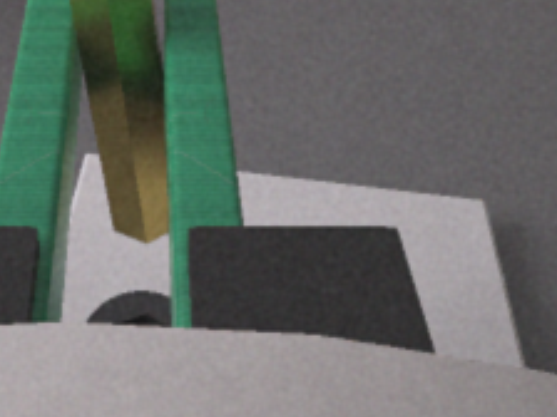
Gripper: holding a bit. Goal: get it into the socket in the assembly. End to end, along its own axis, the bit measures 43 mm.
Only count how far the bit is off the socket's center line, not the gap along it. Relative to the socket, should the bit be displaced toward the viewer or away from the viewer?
Toward the viewer

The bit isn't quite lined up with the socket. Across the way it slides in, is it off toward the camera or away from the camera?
away

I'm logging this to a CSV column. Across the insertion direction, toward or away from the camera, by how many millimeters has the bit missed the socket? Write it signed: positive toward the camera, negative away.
-3.6

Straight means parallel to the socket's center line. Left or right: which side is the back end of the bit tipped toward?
Left

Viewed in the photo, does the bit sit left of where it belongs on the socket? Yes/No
No

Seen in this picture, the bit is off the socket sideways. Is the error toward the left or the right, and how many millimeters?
Toward the right, 0.6 mm

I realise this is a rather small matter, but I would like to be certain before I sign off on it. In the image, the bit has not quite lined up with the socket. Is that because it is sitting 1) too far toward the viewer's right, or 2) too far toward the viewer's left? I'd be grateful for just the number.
1

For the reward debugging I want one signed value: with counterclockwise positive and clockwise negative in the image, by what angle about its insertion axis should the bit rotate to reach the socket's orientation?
-9°

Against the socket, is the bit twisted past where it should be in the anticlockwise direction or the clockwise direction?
anticlockwise
